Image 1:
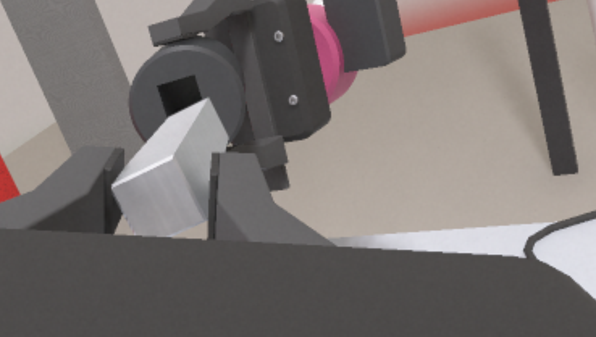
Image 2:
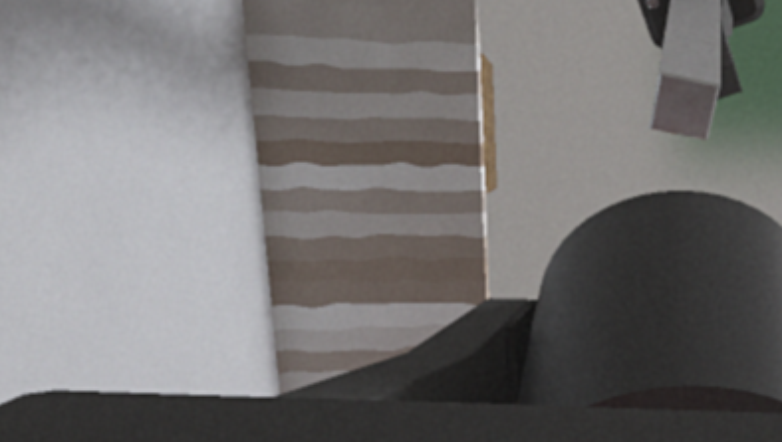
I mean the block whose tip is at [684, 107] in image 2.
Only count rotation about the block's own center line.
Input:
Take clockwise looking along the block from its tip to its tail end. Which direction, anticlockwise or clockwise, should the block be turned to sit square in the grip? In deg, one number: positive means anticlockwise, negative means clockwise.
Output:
+29
